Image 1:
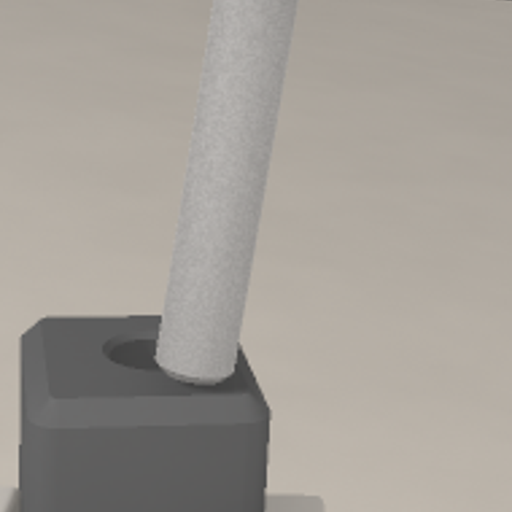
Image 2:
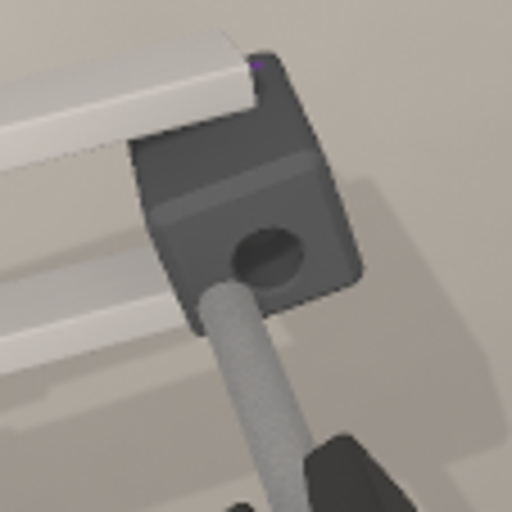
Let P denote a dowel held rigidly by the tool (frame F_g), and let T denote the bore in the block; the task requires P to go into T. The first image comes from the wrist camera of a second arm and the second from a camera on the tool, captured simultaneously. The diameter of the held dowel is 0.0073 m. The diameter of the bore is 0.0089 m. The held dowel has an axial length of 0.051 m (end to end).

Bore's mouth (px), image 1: [155, 349]
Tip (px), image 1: [193, 373]
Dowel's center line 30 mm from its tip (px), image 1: [247, 48]
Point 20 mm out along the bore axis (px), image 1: [162, 146]
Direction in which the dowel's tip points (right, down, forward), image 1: [-0.16, 0.96, 0.21]
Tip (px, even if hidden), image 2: [223, 299]
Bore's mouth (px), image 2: [269, 262]
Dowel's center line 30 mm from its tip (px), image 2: [288, 462]
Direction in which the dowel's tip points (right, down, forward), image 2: [-0.21, -0.62, 0.76]
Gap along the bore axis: 0.5 mm
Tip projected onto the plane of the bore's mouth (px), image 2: [223, 297]
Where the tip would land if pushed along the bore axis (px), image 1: [192, 378]
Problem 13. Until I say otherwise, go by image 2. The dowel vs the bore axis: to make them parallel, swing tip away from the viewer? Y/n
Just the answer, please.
Yes
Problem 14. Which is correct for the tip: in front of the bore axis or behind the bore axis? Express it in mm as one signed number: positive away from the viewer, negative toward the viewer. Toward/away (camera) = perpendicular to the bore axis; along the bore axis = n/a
3.1
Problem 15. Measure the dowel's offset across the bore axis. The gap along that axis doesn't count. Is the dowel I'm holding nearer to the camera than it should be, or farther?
It's farther than it should be.
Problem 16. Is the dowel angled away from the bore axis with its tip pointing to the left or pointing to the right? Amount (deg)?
Left, 3°
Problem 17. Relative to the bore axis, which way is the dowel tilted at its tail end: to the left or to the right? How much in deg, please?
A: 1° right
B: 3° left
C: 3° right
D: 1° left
C
